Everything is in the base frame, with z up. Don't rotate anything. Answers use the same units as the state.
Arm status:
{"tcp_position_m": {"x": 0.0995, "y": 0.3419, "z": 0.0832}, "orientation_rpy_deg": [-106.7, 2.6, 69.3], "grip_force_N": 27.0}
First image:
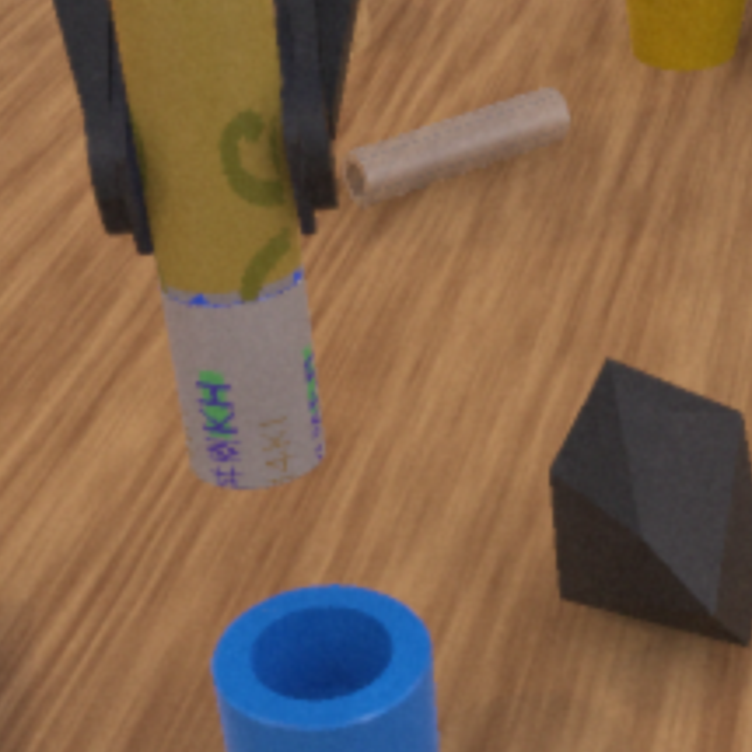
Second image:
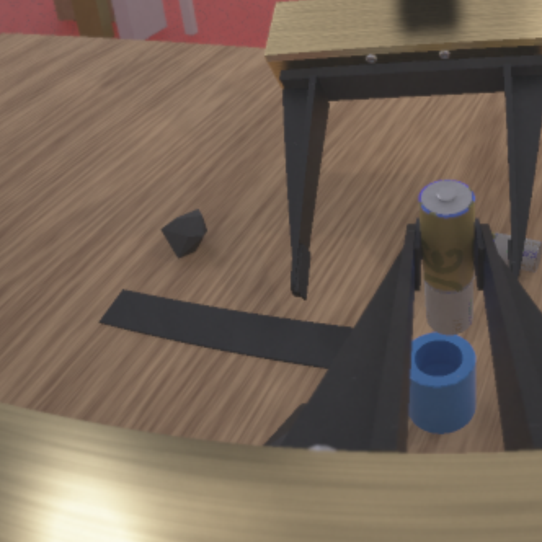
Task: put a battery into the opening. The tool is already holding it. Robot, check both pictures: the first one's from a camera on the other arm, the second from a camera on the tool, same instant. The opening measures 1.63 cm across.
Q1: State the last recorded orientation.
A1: [-106.7, 2.6, 69.3]

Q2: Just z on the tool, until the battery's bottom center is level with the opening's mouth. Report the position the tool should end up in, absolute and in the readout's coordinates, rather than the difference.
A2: {"x": 0.0995, "y": 0.3419, "z": 0.0591}
